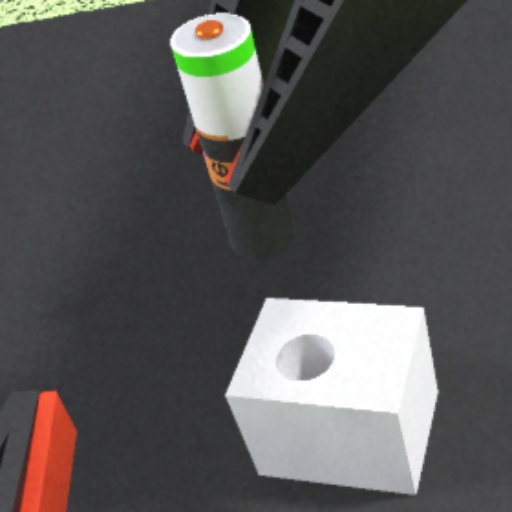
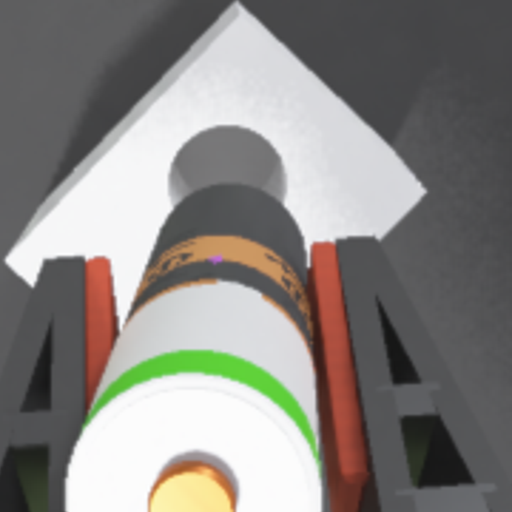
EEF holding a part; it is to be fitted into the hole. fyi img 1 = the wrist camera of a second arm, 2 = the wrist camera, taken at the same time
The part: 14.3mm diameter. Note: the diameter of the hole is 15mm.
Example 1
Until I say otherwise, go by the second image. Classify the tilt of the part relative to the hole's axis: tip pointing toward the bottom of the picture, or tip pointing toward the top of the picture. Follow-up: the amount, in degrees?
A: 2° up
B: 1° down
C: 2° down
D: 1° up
A
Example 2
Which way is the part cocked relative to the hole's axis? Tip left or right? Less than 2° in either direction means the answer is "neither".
Right
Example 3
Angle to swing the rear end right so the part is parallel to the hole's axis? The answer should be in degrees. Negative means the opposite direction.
3
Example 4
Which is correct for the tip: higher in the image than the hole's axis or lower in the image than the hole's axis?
Higher
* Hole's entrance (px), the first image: (305, 357)
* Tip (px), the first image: (263, 237)
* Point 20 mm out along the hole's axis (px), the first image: (287, 300)
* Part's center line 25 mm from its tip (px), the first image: (239, 144)
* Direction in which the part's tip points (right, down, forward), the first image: [0.12, 0.73, 0.67]
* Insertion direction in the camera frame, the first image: [0.17, 0.75, 0.64]
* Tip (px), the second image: (230, 257)
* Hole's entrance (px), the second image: (227, 184)
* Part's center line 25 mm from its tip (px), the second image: (216, 348)
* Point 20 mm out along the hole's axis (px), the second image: (229, 219)
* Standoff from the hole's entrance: 40.4 mm
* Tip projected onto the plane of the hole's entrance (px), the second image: (227, 177)
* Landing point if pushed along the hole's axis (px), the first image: (302, 358)
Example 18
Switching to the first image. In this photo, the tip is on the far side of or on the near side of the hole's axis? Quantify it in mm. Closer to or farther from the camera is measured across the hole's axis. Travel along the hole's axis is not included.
0.3 mm to the near side
